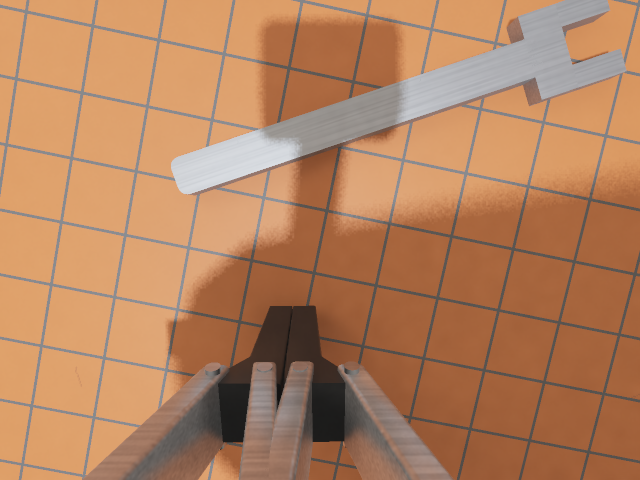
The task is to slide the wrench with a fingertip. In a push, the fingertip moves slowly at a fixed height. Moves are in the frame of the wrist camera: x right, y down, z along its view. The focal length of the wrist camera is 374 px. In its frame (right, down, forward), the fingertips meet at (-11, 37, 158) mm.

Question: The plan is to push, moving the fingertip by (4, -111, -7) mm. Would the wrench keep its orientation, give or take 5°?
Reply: No

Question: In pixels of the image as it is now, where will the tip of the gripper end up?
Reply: (301, 57)

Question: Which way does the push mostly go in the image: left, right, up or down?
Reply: up

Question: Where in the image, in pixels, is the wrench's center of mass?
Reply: (411, 101)

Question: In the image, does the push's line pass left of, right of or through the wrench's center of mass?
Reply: Left of it
